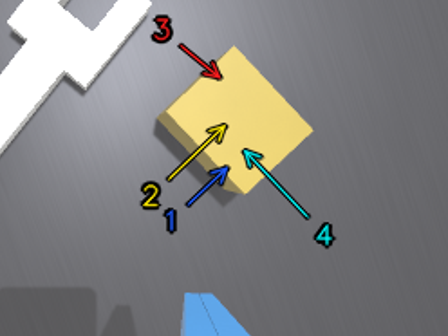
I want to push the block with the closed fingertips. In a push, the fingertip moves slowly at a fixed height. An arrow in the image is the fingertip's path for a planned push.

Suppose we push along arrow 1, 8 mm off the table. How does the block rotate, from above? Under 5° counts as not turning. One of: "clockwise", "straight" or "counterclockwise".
counterclockwise
